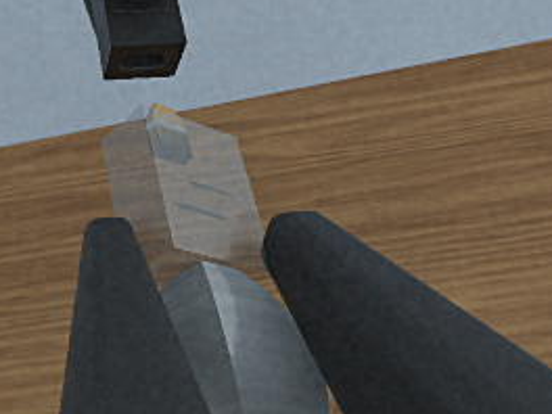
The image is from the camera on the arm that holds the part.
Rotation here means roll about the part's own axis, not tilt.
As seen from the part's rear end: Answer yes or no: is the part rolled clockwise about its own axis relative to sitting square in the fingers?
Yes
